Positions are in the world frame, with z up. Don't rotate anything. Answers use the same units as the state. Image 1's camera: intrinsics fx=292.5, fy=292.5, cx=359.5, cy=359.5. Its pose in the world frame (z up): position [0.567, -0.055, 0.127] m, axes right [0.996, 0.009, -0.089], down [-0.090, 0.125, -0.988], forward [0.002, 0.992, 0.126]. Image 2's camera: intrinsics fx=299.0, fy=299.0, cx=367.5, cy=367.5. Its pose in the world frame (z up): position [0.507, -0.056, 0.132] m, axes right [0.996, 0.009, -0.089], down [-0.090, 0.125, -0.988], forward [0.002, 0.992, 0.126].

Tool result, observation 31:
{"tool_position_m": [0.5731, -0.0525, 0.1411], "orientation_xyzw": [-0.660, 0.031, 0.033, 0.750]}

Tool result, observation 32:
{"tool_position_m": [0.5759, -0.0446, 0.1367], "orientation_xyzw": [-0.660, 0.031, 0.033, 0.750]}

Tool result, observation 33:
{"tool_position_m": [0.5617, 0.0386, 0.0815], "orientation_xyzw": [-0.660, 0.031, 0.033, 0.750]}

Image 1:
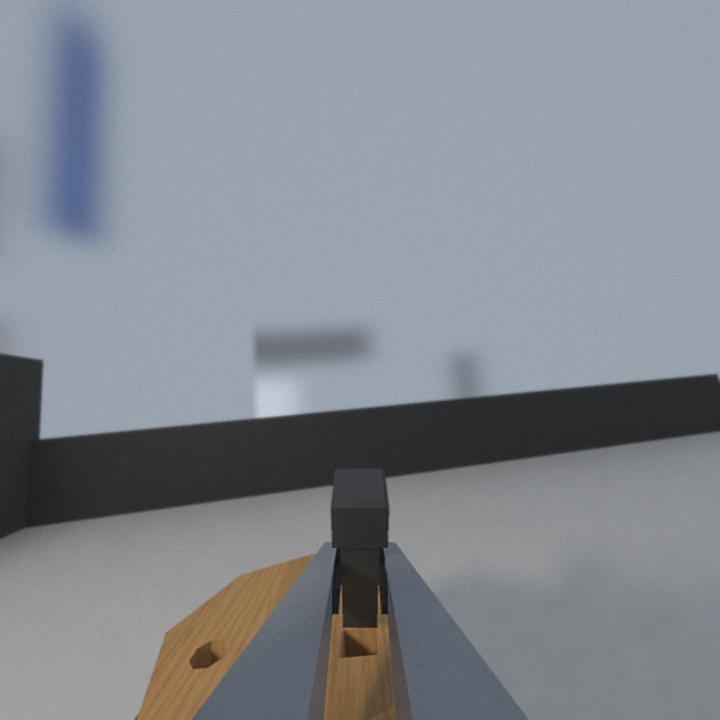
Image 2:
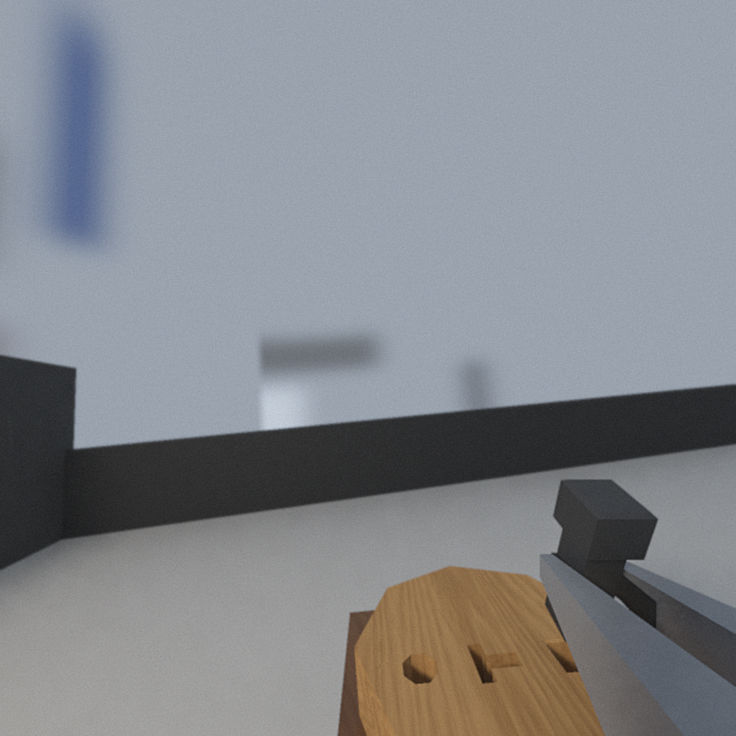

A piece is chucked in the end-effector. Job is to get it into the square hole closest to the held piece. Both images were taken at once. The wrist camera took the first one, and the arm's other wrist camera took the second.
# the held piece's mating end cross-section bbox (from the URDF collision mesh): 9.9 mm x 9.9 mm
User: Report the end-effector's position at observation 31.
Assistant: [0.5731, -0.0525, 0.1411]
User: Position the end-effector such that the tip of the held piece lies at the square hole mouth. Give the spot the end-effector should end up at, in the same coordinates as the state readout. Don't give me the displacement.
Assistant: [0.5608, 0.0386, 0.0732]
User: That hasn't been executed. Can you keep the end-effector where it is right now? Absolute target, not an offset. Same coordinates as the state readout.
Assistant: [0.5617, 0.0386, 0.0815]
